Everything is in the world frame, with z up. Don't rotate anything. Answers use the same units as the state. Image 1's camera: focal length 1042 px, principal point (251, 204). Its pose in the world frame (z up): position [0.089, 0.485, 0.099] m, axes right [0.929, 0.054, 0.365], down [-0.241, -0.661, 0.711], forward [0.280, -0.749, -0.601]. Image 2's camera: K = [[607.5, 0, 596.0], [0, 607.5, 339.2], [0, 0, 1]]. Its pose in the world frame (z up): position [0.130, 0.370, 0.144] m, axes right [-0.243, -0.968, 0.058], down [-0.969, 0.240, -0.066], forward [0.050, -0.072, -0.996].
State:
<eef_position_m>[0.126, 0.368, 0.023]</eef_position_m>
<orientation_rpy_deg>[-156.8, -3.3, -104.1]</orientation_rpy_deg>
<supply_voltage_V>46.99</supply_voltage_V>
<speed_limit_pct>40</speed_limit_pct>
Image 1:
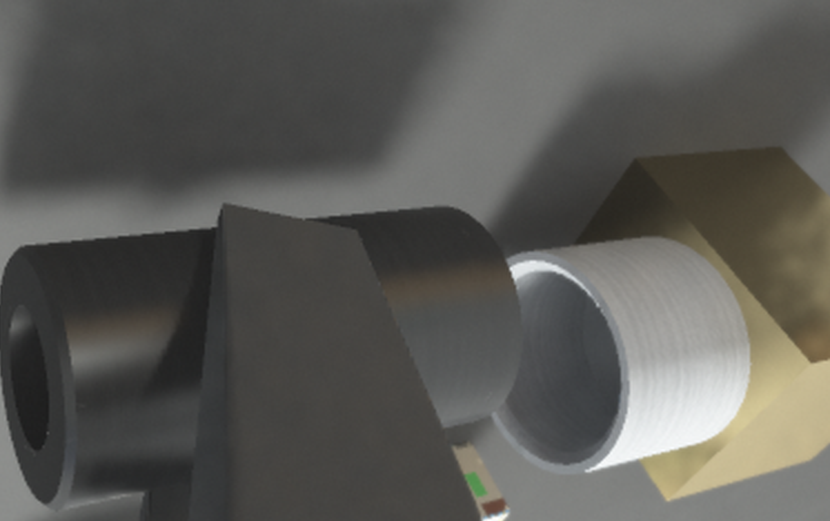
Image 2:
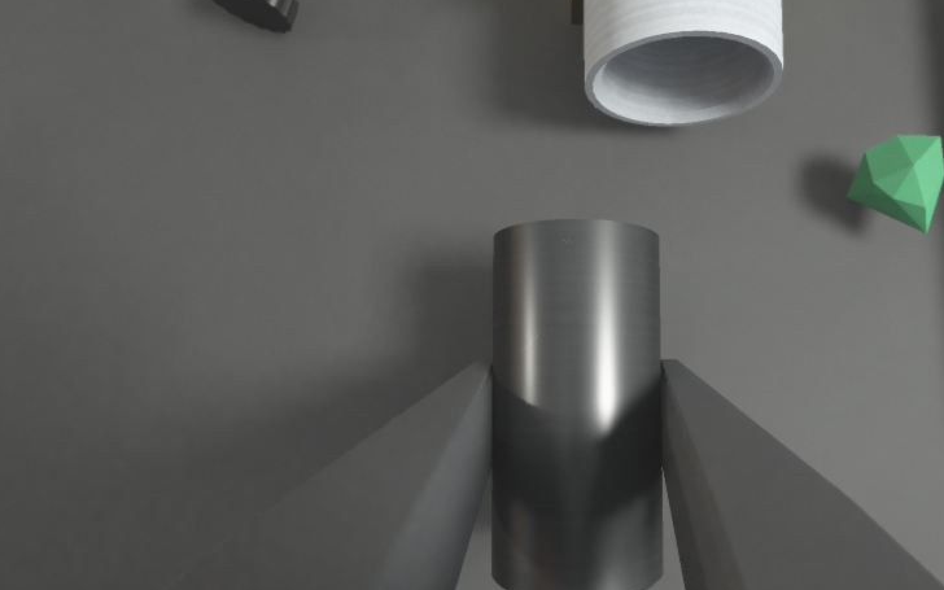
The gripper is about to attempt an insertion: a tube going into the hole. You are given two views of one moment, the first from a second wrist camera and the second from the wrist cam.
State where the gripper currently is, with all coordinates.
[0.126, 0.368, 0.023]
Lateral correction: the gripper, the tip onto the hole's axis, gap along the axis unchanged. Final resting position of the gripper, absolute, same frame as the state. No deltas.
[0.121, 0.347, 0.022]
